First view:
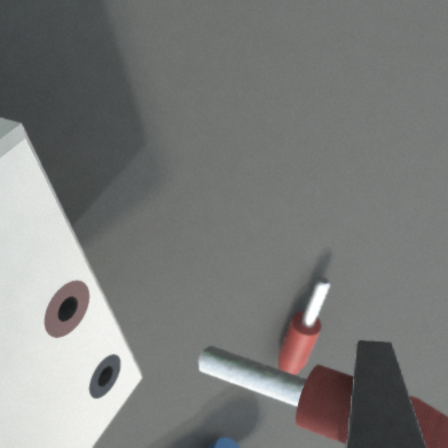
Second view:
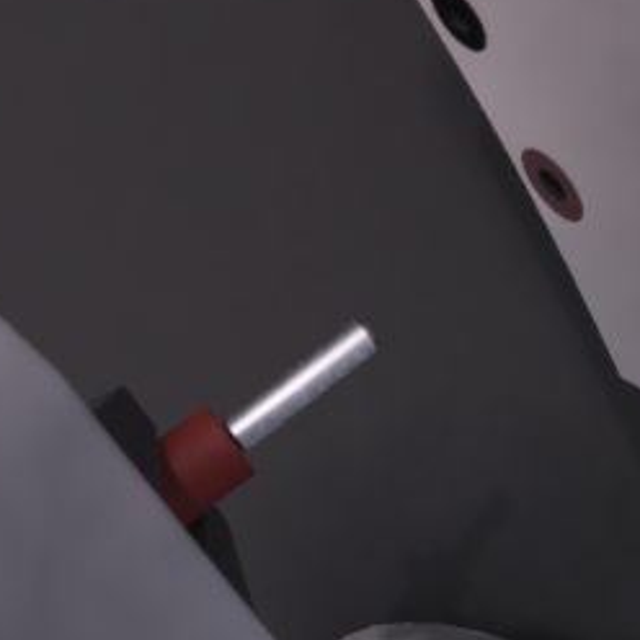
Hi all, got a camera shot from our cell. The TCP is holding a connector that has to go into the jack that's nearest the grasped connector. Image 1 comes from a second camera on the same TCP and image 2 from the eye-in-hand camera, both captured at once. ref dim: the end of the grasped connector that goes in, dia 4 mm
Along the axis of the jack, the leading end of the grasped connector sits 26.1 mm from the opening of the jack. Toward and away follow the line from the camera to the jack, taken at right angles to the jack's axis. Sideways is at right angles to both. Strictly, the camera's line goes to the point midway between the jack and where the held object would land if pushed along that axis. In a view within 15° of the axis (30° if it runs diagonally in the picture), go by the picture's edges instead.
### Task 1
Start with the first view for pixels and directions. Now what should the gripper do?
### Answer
It's lined up and straight, so push it straight in.
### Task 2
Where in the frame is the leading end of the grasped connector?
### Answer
(203, 357)
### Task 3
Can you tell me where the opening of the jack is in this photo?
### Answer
(67, 308)
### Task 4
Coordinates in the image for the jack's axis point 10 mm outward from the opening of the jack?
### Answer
(117, 326)
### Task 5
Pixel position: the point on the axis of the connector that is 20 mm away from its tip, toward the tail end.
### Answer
(321, 399)
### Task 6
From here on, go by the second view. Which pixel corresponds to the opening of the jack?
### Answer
(552, 185)
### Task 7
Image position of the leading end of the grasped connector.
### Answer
(369, 332)
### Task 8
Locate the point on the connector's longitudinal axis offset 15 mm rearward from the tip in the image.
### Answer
(254, 420)
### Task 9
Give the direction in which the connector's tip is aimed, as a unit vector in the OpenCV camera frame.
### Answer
[0.79, -0.60, -0.06]
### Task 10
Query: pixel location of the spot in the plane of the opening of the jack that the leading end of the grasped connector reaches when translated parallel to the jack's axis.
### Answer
(552, 185)
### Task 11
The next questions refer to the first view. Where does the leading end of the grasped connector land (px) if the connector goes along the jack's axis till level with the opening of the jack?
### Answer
(67, 308)
